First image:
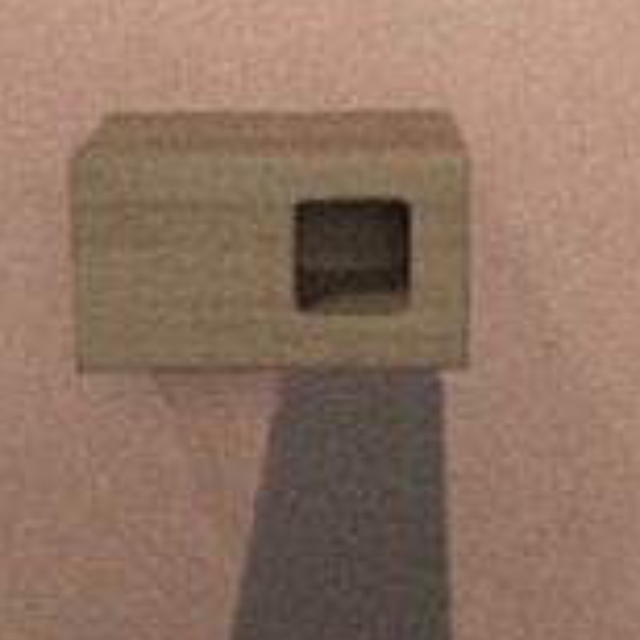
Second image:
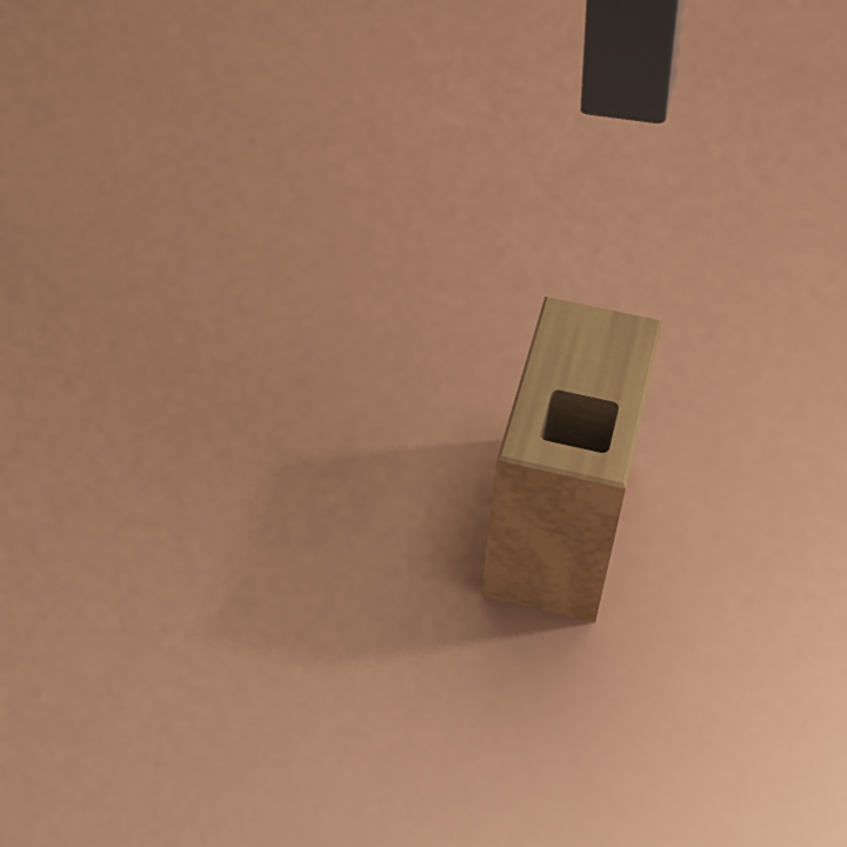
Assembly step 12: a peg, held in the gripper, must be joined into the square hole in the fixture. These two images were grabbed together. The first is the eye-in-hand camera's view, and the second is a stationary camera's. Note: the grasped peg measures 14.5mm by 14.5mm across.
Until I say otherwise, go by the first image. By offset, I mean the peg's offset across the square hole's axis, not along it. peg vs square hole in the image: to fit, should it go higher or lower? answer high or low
high
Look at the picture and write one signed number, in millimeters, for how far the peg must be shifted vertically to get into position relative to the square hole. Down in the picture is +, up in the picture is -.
-1.5 mm
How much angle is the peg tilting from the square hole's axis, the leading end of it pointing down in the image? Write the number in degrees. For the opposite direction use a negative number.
-4
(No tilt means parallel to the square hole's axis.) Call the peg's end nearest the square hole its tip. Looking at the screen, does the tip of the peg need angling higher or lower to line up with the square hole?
Lower
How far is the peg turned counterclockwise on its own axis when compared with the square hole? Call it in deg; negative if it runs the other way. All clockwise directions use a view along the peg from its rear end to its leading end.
-1
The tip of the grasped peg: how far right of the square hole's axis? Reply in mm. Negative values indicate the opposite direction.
+0.1
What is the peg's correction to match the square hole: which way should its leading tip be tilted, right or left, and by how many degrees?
Left, 2 degrees
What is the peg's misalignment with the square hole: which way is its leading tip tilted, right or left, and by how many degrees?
Right, 2 degrees
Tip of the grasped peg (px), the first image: (360, 446)
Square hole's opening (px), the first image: (352, 257)
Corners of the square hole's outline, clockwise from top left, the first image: (292, 198), (411, 198), (411, 314), (293, 315)
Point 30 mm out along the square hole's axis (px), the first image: (354, 304)
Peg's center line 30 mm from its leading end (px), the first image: (350, 580)
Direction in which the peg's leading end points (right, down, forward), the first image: [0.06, -0.30, 0.95]
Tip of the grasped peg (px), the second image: (628, 94)
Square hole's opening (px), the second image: (579, 420)
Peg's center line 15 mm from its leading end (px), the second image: (635, 16)
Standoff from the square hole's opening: 85.6 mm
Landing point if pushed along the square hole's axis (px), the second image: (572, 419)
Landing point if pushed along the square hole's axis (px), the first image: (352, 269)
